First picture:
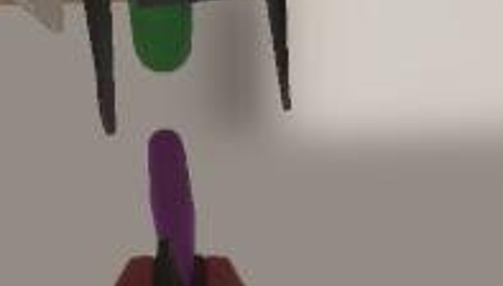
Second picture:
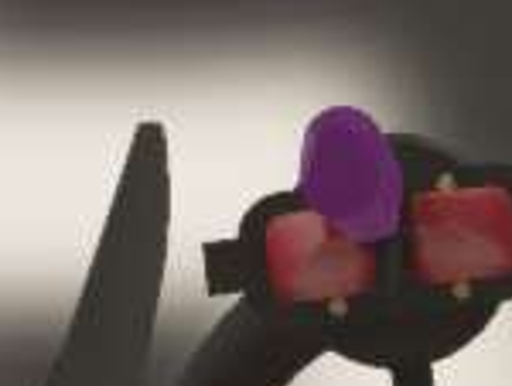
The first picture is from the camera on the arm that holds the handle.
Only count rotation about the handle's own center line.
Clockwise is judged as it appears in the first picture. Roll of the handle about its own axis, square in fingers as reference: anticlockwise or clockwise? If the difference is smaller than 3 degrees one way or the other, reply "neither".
anticlockwise
